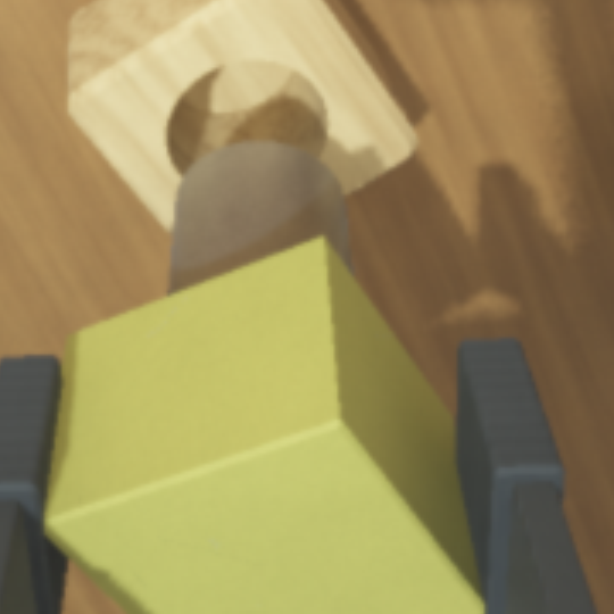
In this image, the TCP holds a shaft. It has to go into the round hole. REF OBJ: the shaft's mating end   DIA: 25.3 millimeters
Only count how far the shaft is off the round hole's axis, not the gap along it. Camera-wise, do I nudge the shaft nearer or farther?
nearer
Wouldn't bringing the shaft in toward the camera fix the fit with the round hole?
Yes
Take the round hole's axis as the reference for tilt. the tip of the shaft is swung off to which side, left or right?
right
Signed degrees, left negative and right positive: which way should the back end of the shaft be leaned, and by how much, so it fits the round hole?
+9°
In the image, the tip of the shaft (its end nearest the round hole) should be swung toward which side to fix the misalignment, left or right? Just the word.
left
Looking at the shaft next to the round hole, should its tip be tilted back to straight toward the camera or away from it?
Its tip should be tilted back away from the camera.
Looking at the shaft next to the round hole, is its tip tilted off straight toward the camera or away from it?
Its tip is tilted off toward the camera.
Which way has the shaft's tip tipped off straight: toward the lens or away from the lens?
Toward the lens, by 6°.
